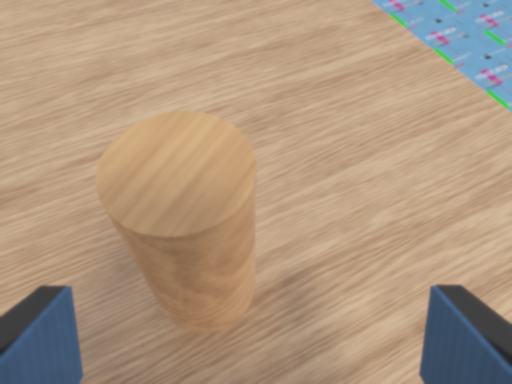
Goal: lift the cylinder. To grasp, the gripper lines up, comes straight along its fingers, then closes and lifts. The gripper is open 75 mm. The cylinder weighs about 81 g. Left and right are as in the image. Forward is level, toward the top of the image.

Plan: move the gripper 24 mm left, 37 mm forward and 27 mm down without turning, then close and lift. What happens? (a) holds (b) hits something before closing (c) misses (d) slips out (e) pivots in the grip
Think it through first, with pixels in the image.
Open fingertips: (63, 238) and (293, 238)
Their height above the table: 59 mm
Way in: clear.
The fingers overlap it by 28 mm from their tips.
Width at the pads: 43 mm
Once gripped, the pads press on it about 5° from head-on.
Weight: about 81 g
Center of mass: (195, 239)
The pads can hold that.
Answer: a

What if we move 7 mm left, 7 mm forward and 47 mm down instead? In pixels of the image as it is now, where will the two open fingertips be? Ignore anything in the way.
(113, 349) and (344, 348)

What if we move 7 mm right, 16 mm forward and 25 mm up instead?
(91, 205) and (490, 205)
